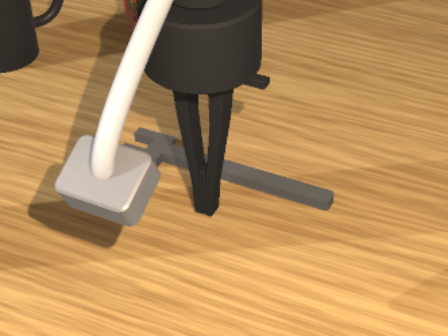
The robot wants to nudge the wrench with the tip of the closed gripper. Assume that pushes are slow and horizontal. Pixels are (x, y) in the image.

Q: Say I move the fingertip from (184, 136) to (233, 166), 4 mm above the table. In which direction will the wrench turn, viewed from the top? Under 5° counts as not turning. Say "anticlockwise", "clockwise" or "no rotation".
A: no rotation
